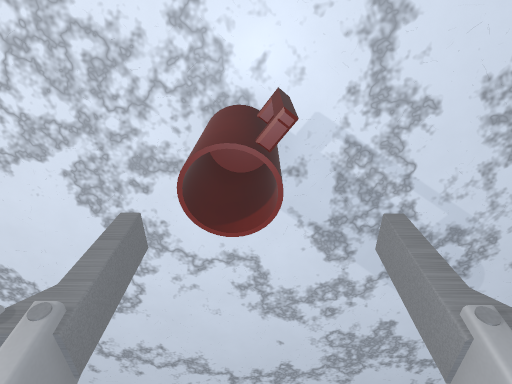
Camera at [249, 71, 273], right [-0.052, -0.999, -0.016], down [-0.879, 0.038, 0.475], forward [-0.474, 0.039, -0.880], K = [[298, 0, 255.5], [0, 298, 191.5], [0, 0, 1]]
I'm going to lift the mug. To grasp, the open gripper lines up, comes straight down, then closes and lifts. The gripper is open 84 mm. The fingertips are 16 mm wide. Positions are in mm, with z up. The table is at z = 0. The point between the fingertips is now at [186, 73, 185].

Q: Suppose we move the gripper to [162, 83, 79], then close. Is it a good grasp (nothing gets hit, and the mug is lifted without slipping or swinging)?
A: No

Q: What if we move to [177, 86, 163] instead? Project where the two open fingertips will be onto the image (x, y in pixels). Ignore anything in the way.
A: [138, 218] and [329, 219]

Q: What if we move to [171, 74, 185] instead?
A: [151, 262] and [371, 263]

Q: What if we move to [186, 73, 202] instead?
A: [125, 264] and [398, 266]

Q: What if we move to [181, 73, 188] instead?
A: [145, 246] and [379, 247]

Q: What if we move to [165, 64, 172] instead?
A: [187, 250] and [383, 252]

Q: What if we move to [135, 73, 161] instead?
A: [183, 284] and [348, 286]

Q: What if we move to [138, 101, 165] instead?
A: [127, 287] and [295, 289]

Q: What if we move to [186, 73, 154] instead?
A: [168, 190] and [354, 191]
